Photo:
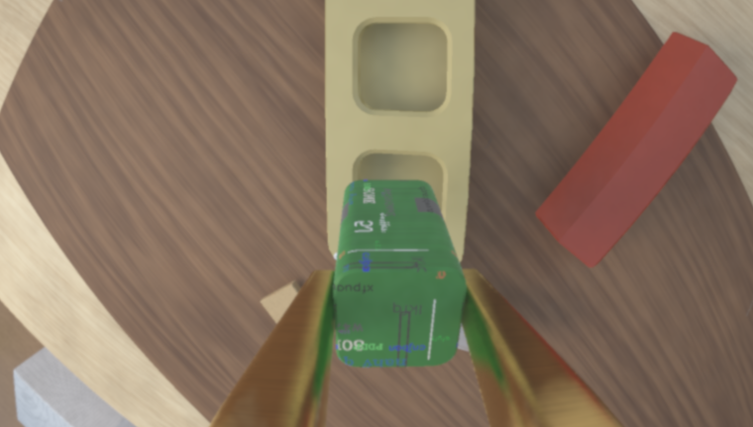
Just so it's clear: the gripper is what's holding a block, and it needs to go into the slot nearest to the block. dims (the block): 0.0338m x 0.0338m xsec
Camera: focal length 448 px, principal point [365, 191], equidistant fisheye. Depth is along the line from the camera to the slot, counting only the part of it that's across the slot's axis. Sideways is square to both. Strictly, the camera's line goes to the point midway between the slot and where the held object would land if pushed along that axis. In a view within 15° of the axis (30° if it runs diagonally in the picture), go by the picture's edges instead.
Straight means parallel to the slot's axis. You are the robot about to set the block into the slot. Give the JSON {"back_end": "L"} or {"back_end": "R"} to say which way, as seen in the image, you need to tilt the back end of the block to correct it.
{"back_end": "L"}

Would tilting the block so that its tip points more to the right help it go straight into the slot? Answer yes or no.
yes

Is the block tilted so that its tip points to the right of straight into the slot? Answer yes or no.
no

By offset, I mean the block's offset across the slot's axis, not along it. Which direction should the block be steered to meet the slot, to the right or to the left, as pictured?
It should be steered to the left.

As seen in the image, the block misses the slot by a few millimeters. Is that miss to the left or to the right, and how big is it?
To the right, 0.7 mm

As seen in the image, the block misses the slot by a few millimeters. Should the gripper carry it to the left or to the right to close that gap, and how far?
To the left, 0.7 mm

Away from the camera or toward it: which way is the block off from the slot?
away

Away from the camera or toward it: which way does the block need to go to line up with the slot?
toward

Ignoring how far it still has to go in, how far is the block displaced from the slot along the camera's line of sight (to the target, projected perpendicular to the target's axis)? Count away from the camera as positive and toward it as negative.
+1.3 mm
